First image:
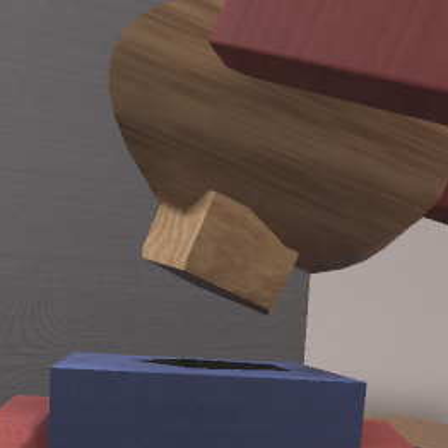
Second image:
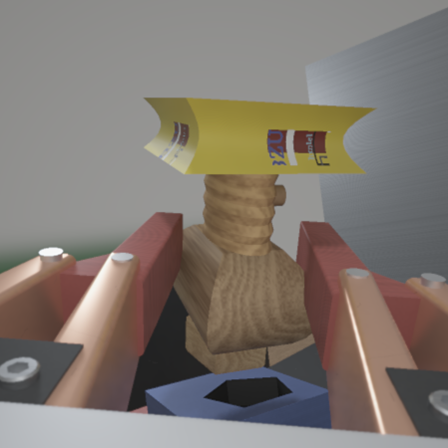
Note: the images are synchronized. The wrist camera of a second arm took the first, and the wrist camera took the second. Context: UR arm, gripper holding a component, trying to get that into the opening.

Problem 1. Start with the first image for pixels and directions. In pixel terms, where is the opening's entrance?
(214, 364)
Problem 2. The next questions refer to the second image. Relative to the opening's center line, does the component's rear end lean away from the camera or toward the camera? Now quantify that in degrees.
toward, 19 deg
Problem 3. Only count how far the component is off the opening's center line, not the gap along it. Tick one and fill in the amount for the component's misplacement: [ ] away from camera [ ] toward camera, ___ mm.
Toward camera, 0.8 mm
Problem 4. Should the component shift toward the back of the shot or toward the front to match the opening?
Toward the back
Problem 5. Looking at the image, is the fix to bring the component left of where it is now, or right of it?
The fix is to bring it right.
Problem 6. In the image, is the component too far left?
Yes
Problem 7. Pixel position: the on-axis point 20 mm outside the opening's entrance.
(242, 334)
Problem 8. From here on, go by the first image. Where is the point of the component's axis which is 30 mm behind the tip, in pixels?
(281, 130)
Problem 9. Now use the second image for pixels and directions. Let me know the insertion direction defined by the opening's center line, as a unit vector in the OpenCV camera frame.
[0.11, 0.99, 0.01]
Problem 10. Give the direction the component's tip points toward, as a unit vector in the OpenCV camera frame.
[-0.05, 0.94, 0.33]
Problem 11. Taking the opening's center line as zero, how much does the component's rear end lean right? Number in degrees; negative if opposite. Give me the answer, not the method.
+9
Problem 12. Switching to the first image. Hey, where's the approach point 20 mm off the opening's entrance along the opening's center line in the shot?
(221, 260)
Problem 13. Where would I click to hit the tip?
(211, 288)
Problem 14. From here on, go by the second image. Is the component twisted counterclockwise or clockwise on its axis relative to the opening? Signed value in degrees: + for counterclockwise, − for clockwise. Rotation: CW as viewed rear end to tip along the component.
-10
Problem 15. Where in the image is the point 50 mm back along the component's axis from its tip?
(236, 216)
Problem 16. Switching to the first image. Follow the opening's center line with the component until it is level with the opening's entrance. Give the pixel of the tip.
(206, 365)
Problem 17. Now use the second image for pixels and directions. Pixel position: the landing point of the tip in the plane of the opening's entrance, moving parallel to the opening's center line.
(232, 392)
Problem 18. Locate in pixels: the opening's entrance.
(248, 390)
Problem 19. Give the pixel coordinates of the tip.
(227, 352)
